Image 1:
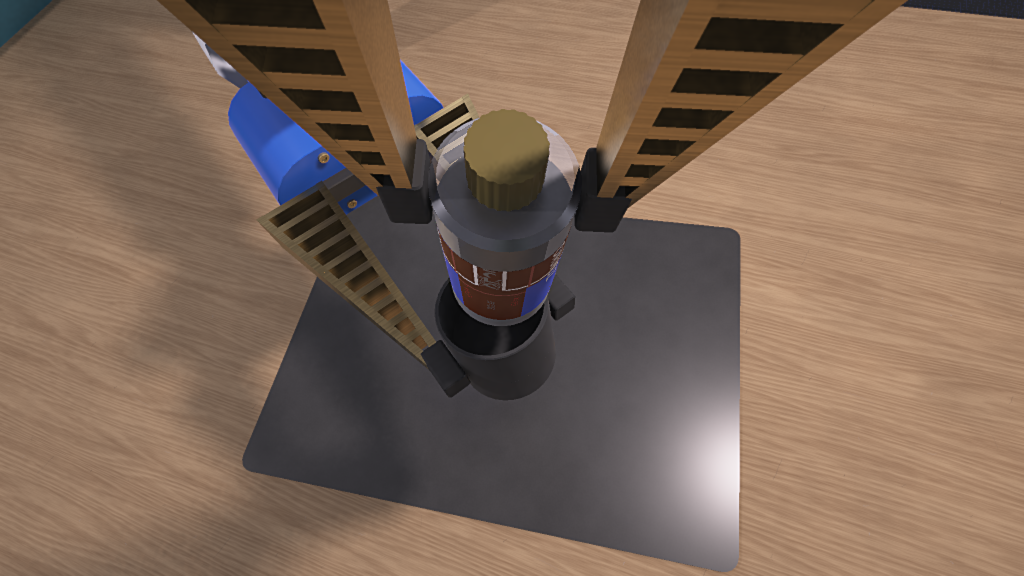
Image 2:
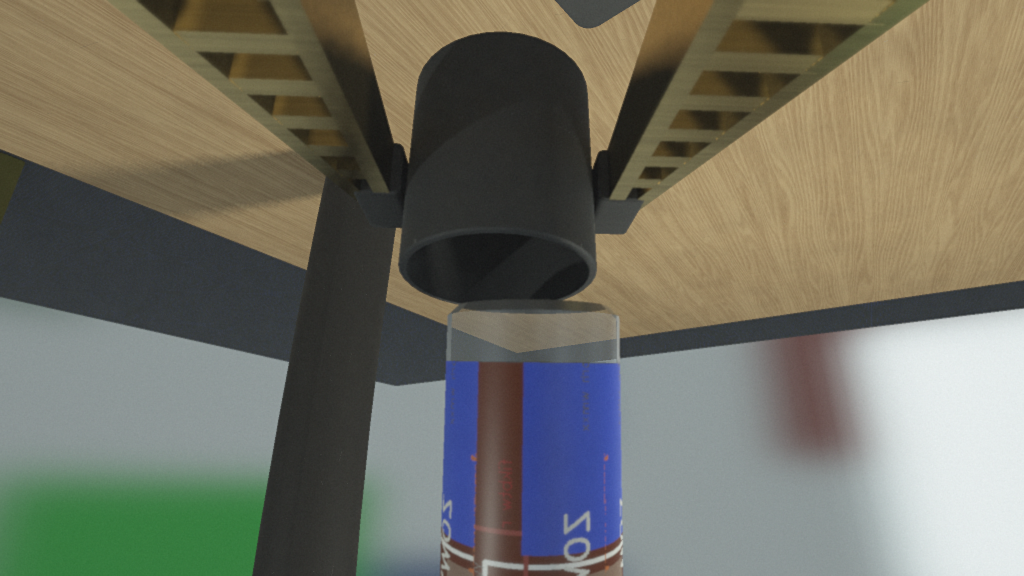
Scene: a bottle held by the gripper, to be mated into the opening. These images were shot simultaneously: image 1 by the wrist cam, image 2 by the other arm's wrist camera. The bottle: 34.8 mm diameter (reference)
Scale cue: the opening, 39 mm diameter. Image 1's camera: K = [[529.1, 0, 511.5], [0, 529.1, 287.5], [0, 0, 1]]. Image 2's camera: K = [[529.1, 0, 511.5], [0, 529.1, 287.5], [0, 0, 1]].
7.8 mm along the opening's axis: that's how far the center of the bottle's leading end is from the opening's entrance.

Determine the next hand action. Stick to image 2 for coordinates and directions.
Swing the bottle's rear end 15 degrees toward the viewer, pivoting on its leading end. Move the bottle 7.5 mm to the left and 1.7 mm away from the viewer. Then push it straight in.
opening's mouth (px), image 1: (490, 305)
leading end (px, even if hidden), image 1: (501, 279)
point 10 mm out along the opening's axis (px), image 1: (486, 292)
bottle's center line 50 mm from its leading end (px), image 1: (503, 220)
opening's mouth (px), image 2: (497, 276)
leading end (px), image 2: (533, 307)
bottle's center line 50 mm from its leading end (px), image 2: (530, 564)
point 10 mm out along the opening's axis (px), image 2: (496, 320)
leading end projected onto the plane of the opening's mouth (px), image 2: (533, 273)
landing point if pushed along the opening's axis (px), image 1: (504, 290)
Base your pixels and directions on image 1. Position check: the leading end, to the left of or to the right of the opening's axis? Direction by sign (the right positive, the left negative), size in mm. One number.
+6.3
